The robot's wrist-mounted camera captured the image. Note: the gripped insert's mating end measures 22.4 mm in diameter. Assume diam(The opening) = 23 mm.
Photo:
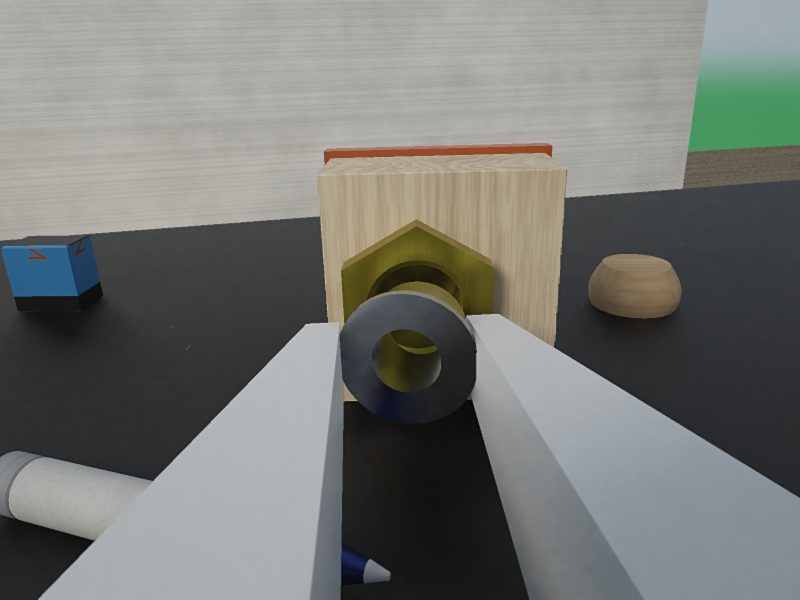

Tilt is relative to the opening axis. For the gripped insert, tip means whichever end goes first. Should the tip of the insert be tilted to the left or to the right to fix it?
The tip should be tilted to the left.
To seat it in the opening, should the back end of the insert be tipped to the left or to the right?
right
